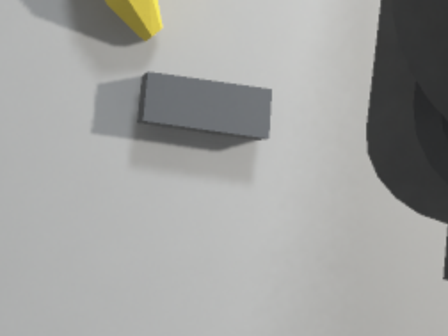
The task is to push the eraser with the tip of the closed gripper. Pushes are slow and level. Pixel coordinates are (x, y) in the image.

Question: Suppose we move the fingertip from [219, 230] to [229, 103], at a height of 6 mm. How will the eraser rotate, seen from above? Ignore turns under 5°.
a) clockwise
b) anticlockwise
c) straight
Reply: b
